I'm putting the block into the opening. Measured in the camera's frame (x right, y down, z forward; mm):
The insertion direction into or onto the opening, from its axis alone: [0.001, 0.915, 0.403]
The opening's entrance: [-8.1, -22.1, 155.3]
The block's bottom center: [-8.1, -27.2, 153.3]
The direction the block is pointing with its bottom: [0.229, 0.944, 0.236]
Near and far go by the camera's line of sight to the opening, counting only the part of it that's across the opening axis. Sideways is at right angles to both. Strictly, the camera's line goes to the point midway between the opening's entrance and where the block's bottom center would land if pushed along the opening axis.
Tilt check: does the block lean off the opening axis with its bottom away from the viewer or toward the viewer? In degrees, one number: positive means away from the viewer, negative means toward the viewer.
-10
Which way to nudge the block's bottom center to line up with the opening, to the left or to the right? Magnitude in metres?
0.0001 m left
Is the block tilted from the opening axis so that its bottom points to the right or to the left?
Right
